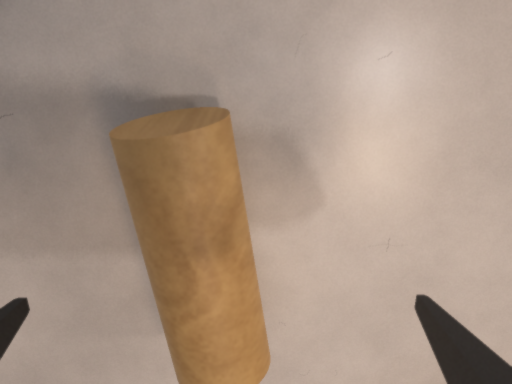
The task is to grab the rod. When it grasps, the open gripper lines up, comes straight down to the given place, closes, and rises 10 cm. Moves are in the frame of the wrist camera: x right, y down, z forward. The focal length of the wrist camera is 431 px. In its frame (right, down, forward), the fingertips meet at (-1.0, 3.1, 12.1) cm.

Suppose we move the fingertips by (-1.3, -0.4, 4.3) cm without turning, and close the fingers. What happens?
It's held firmly, and lifts cleanly.

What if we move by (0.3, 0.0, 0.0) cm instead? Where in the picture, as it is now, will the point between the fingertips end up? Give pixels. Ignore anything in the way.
(231, 301)

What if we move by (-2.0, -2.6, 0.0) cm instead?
(151, 209)
